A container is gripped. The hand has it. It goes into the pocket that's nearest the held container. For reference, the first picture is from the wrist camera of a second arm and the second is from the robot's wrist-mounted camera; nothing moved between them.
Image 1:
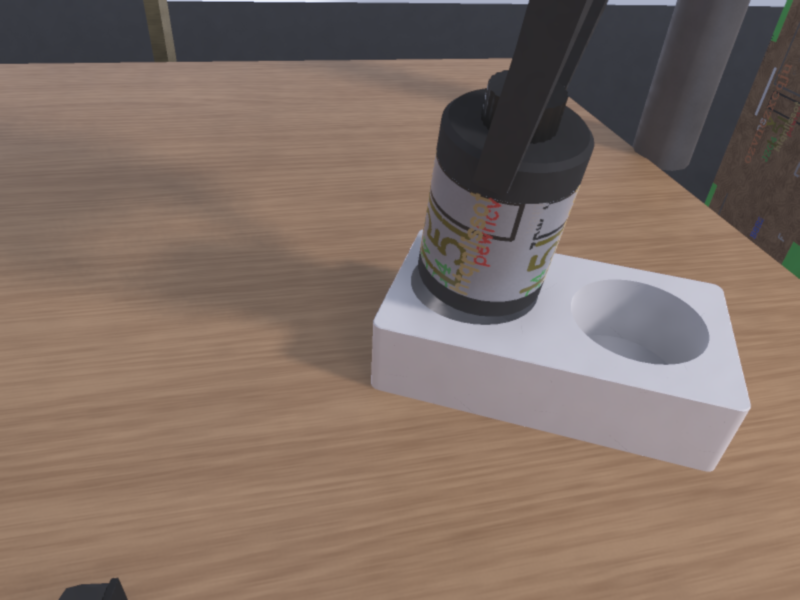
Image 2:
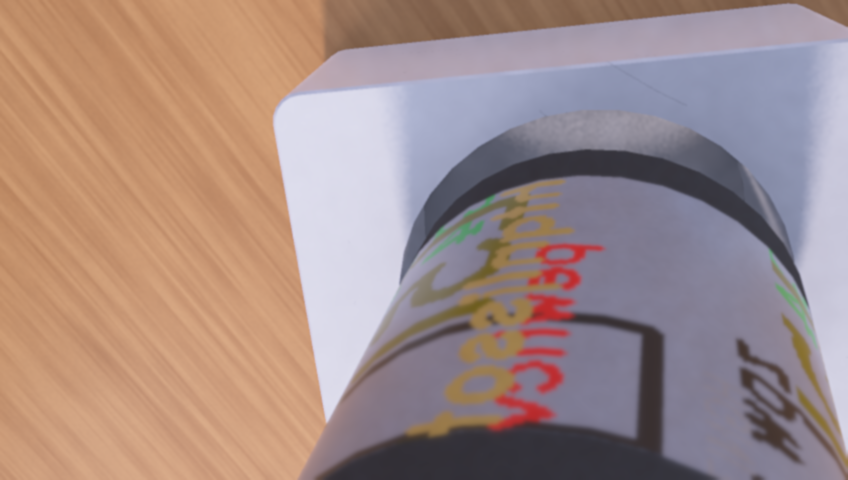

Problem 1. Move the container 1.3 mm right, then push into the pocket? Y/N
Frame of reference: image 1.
No. That move goes the wrong way. Swing the container's tail end 4° left and 8° to the far side, pivoting on its leading end. Shift the container 1.3 mm left. Then guide it straight in.
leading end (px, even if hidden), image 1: [479, 273]
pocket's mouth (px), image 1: [474, 284]
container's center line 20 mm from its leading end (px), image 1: [488, 236]
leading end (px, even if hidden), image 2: [598, 326]
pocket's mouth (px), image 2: [592, 301]
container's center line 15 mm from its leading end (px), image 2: [589, 393]
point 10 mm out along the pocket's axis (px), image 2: [596, 334]
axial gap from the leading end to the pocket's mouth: 5.3 mm
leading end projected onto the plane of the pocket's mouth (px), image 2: [596, 309]
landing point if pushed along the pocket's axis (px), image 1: [477, 284]
